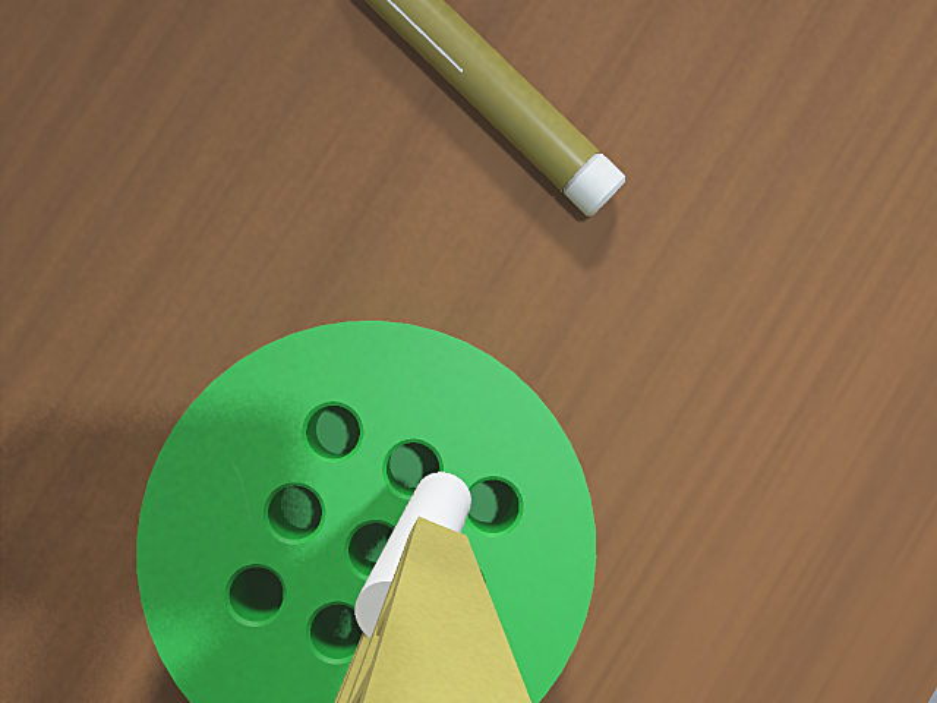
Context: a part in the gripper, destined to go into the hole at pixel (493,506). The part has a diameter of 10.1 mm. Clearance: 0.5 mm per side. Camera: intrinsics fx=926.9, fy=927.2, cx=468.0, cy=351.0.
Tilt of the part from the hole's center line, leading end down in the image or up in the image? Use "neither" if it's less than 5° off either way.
up

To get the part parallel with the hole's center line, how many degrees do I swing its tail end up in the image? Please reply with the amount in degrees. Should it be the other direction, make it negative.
18

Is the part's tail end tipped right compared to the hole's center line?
no

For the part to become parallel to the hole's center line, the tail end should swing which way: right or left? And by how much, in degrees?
12° right

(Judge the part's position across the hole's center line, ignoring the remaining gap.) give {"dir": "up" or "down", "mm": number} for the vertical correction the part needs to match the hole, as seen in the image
{"dir": "down", "mm": 5.1}

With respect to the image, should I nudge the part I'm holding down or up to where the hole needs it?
down
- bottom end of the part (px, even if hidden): [444, 496]
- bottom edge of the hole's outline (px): [493, 533]
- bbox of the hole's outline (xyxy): [466, 479, 519, 533]
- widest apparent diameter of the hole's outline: 54 px
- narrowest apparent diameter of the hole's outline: 53 px
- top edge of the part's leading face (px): [442, 472]
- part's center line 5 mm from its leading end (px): [438, 508]
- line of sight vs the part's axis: 27°
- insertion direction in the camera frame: [-0.04, 0.05, 1.00]
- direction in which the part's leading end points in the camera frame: [0.16, -0.27, 0.95]

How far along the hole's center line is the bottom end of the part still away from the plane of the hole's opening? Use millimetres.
Unclear when looking along the axis: probably 10 to 30 mm. A look from the side would help.
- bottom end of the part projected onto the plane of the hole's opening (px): [442, 482]
